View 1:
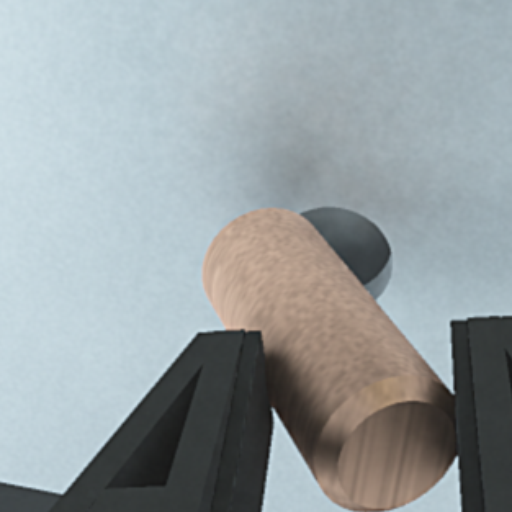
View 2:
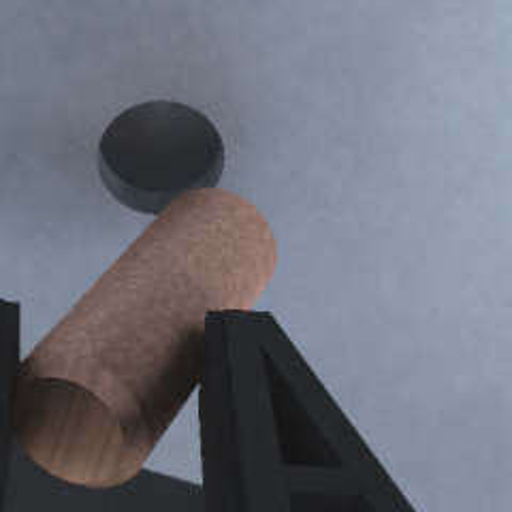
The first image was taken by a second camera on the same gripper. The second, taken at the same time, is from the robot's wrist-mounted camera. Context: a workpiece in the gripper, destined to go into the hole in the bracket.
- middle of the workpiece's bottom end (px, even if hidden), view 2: [221, 239]
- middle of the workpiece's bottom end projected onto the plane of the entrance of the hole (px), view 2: [217, 203]
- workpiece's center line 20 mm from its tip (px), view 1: [324, 352]
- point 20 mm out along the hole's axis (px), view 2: [162, 251]
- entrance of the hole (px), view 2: [160, 159]
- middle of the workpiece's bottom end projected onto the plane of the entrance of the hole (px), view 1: [266, 225]

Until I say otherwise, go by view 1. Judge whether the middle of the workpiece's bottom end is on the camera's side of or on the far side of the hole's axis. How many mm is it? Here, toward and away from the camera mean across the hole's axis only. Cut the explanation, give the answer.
3.5 mm to the camera's side

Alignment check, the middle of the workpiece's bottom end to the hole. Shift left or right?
right

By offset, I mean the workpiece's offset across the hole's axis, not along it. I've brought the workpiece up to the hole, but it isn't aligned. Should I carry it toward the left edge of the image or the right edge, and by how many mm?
The right edge, 7.8 mm
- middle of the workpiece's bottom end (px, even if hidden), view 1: [259, 260]
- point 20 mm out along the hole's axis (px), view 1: [321, 358]
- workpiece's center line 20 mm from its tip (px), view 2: [147, 330]
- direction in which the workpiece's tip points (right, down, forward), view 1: [-0.35, -0.44, 0.83]

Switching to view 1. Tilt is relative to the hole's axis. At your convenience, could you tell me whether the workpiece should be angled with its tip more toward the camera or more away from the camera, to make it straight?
Toward

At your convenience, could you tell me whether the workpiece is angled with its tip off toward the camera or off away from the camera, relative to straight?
Away
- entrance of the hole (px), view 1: [330, 263]

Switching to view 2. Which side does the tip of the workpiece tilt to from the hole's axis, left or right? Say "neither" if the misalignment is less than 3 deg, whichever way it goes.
right
